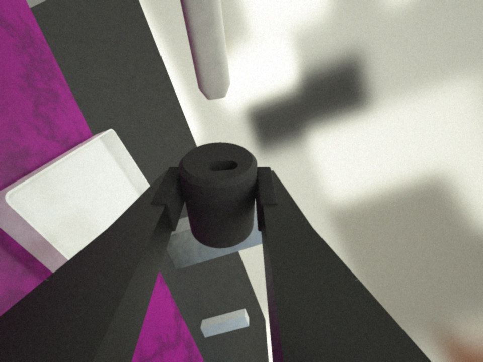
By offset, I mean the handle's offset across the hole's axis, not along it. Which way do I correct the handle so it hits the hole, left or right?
right
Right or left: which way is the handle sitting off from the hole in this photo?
left
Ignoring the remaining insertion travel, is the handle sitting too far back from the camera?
Yes.
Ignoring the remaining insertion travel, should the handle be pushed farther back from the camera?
No.
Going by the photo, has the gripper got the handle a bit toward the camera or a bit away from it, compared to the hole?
A bit away from the camera, 5.7 mm.
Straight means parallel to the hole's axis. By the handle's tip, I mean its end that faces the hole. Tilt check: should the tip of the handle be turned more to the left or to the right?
left
